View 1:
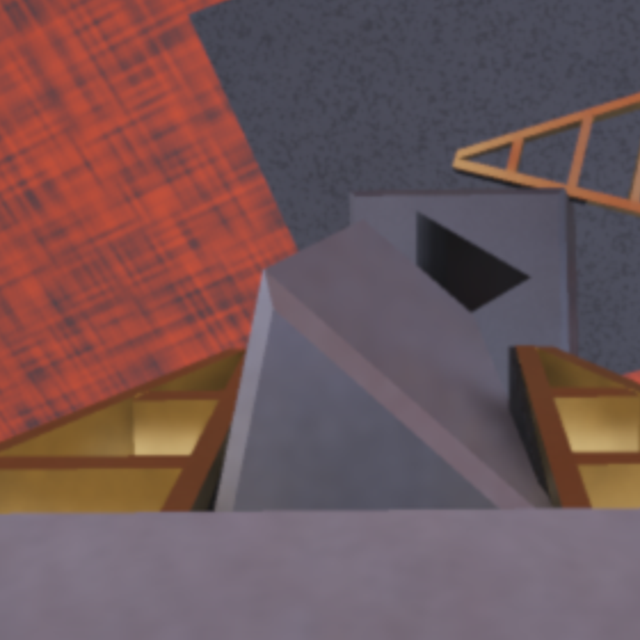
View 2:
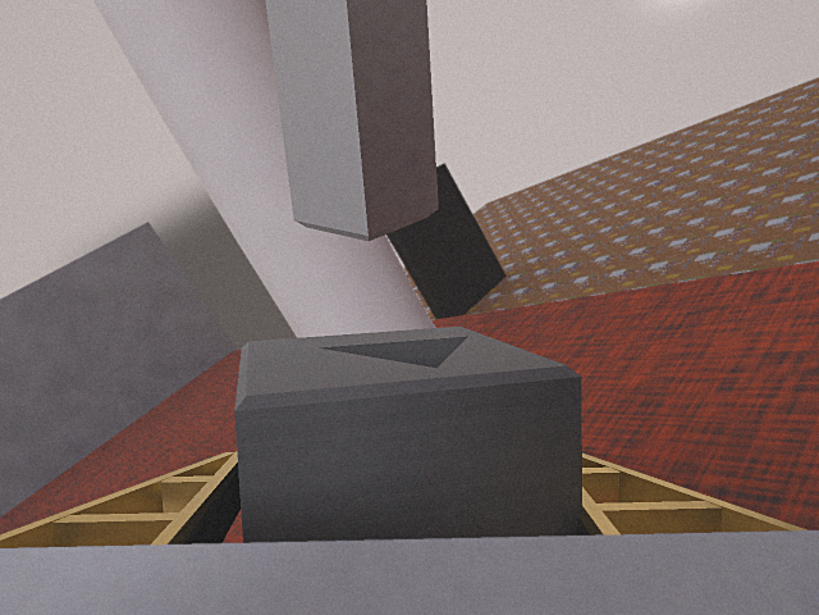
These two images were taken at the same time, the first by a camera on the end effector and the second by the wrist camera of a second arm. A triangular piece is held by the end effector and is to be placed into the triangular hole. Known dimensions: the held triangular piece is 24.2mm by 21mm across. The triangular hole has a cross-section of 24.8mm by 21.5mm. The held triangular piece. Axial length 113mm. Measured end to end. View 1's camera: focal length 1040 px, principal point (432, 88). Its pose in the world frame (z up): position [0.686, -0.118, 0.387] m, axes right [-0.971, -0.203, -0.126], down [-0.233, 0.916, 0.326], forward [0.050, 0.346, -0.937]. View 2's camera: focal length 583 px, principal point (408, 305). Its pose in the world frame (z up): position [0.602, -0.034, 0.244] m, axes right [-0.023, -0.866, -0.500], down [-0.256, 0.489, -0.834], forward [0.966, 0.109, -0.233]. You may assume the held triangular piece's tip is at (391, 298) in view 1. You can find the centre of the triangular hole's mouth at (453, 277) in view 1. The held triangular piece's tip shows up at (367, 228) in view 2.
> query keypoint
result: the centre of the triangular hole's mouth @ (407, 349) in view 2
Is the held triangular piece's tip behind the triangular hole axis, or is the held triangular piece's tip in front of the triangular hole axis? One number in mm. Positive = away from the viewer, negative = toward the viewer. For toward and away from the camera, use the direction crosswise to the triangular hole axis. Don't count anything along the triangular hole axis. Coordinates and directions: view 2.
7.0
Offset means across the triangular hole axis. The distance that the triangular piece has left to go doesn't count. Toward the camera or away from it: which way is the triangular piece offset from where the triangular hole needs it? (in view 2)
Away
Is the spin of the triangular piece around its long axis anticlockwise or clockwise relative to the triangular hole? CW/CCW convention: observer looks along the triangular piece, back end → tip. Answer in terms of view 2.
Clockwise
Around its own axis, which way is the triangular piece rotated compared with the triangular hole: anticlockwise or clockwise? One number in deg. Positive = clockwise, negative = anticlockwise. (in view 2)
11.0
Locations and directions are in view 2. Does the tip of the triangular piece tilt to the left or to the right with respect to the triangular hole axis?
Right
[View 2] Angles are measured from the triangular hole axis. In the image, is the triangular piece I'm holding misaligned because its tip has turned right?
Yes
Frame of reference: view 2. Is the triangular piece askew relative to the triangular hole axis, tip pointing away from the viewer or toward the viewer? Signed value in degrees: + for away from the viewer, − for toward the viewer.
11.0
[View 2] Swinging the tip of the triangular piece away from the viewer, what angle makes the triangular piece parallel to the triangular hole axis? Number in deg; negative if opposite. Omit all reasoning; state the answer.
-11.0
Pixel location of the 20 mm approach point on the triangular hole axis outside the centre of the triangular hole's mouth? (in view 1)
(436, 276)
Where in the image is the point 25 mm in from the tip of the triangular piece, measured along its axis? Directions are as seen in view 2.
(351, 55)
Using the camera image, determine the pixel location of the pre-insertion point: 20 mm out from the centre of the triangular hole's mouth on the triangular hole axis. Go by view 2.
(402, 212)
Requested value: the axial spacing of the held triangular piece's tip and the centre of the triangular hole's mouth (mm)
18.1 mm
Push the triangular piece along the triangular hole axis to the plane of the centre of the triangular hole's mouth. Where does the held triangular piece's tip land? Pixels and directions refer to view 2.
(372, 342)
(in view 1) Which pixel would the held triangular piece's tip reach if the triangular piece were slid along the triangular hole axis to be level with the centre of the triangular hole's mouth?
(411, 297)
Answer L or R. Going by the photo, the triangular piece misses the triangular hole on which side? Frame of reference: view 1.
L
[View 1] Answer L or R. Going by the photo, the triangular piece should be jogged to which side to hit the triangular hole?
R
